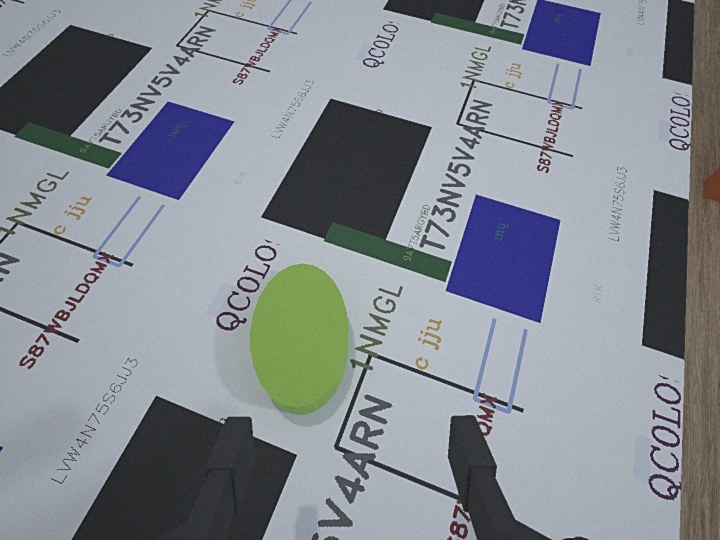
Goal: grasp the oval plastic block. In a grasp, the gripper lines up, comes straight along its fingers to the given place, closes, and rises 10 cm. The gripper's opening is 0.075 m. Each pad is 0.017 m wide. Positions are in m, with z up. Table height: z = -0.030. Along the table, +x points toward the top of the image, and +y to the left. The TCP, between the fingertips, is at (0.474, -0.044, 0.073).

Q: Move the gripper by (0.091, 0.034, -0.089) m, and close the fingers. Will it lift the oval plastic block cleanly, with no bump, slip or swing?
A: Yes.
